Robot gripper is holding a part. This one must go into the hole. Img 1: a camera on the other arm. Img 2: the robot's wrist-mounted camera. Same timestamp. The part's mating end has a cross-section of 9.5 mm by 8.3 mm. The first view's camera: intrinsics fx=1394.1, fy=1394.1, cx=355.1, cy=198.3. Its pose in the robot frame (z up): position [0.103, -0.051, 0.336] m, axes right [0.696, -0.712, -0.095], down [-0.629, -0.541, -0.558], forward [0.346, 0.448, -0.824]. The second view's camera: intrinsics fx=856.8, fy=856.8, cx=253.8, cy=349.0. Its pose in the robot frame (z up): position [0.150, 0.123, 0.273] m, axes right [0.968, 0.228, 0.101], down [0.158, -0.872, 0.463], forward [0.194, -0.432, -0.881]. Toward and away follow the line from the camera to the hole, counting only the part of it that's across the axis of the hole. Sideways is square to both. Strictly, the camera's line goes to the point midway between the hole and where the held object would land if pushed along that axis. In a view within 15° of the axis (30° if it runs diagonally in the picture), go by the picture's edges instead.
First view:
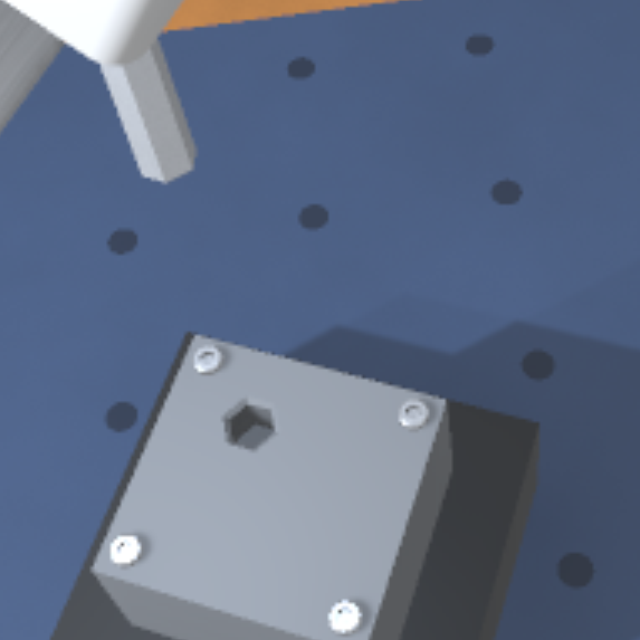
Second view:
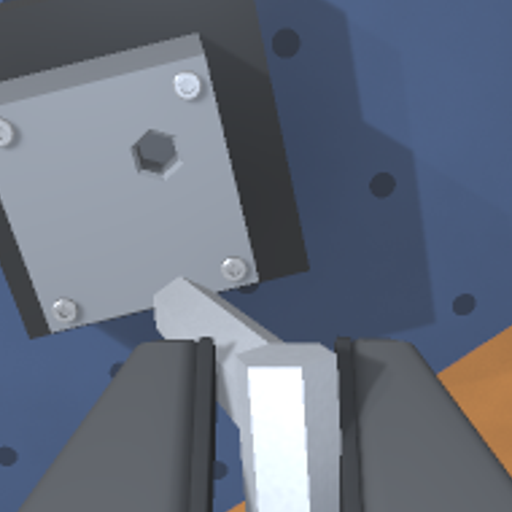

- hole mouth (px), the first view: [251, 423]
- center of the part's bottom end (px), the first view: [170, 166]
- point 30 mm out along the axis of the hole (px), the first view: [226, 357]
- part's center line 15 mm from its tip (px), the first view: [143, 90]
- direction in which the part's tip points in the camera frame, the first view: [0.20, 0.76, 0.63]
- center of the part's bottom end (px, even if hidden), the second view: [182, 307]
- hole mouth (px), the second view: [157, 155]
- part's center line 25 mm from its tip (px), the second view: [223, 346]
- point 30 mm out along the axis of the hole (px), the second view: [157, 193]
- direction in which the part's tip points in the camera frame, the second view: [-0.28, -0.23, 0.93]
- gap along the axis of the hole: 88 mm
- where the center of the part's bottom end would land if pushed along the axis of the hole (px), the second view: [172, 150]
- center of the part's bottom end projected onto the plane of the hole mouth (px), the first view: [256, 407]
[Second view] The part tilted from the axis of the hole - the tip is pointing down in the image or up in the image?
down
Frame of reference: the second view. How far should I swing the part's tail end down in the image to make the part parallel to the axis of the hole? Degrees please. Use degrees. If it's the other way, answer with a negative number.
13
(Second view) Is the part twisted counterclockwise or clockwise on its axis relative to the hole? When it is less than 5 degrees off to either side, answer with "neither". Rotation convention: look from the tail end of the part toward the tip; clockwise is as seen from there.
clockwise
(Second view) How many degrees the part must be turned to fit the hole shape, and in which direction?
11° counterclockwise
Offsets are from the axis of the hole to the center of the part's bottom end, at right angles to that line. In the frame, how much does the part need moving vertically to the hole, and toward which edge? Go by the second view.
1 mm, toward the bottom edge
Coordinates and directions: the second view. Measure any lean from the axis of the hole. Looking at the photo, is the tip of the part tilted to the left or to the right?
To the left.
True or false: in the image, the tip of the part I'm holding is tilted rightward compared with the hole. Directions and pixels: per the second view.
False
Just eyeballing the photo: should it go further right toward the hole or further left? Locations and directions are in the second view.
It should go further left.
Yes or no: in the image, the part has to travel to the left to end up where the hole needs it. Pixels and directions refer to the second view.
Yes
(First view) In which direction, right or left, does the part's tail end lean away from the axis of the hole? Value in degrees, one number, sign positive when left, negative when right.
0
